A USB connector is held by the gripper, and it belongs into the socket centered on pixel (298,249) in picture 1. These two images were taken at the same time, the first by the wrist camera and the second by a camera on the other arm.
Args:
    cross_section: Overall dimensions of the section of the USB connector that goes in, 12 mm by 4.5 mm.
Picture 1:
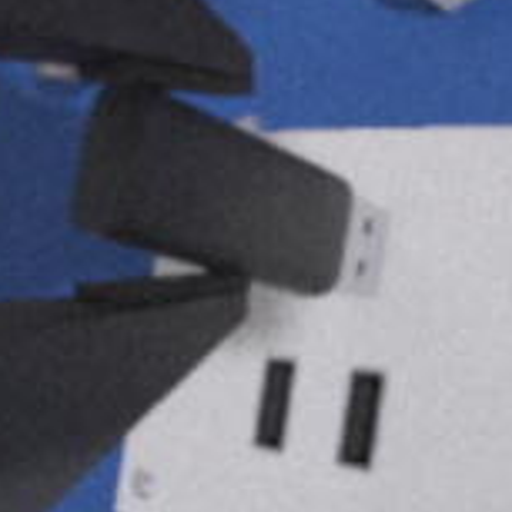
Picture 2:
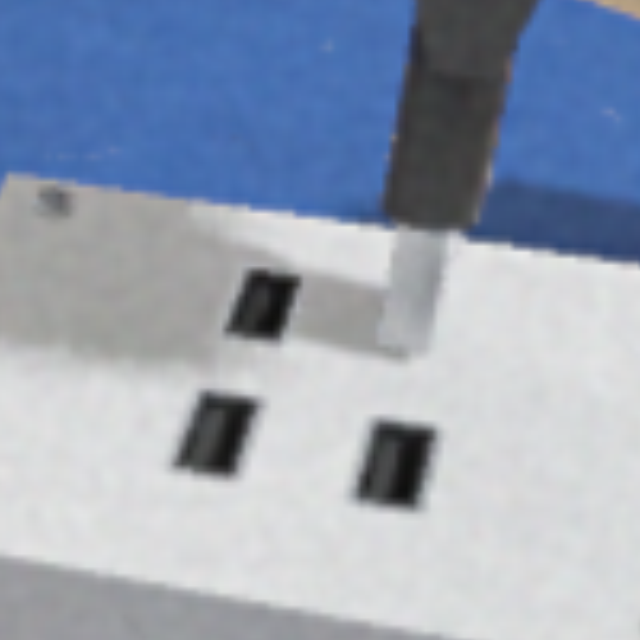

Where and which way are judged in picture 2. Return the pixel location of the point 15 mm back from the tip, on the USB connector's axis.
x=442, y=160
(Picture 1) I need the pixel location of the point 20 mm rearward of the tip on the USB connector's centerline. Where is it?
x=284, y=222
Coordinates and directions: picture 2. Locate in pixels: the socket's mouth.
x=263, y=305
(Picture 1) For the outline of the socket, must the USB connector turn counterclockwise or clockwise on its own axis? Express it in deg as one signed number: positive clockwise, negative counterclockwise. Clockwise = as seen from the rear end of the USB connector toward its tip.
-1
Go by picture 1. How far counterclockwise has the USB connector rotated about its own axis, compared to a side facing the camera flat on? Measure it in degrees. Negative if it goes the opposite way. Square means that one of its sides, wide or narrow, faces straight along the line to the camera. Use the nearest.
+13
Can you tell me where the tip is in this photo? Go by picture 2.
x=412, y=318
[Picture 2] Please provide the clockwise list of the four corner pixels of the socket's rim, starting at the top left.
x=248, y=267, x=303, y=276, x=279, y=344, x=222, y=335
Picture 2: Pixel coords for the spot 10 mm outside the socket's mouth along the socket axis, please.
x=274, y=202
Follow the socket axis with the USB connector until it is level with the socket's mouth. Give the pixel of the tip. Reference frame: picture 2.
x=411, y=329
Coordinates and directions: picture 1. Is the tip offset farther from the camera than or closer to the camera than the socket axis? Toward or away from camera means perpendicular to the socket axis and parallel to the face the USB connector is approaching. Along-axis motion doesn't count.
Closer
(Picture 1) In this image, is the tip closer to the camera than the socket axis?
Yes
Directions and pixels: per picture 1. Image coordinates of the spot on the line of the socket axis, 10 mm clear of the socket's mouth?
x=254, y=235
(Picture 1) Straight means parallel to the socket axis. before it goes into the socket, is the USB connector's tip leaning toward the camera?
no
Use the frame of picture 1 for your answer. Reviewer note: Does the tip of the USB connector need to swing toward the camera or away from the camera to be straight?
The tip needs to swing 2° toward the camera.
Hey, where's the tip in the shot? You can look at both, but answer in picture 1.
x=371, y=254
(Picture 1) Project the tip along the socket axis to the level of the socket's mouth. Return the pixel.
x=375, y=256
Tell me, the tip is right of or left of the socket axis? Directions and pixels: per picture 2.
Right
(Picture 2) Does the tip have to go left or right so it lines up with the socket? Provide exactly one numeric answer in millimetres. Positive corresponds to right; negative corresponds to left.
-12.5
